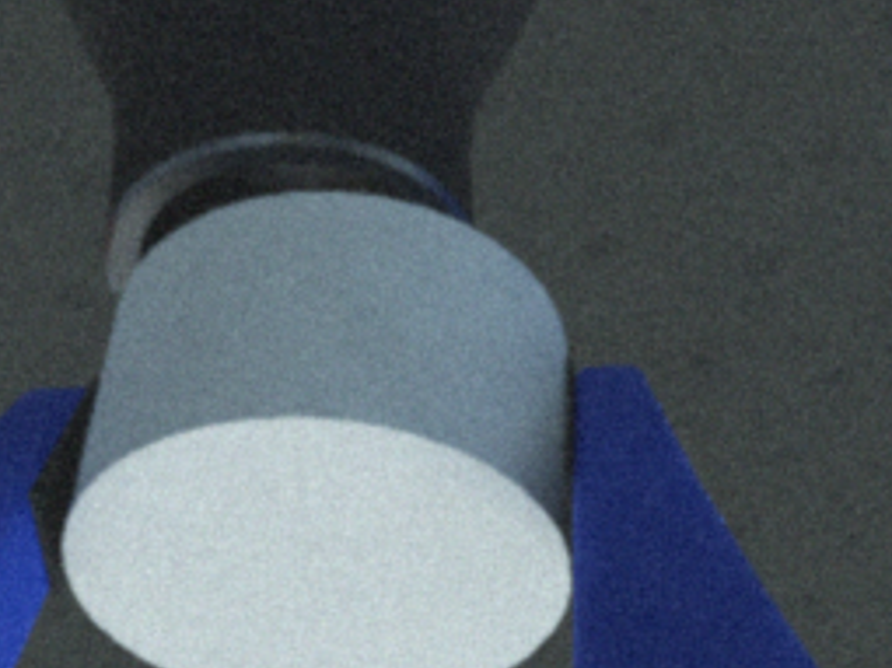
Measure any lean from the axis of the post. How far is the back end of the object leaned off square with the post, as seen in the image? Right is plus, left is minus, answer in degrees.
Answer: -5°
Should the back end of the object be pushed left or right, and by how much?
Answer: Right, 5°
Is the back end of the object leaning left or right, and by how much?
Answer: Left, 5°
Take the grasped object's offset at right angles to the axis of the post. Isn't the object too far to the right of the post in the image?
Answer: Yes
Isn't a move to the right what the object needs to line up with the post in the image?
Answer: No
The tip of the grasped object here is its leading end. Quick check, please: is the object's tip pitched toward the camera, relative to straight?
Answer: No
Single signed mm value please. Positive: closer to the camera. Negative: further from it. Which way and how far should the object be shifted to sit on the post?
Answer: -2
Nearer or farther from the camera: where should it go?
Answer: farther
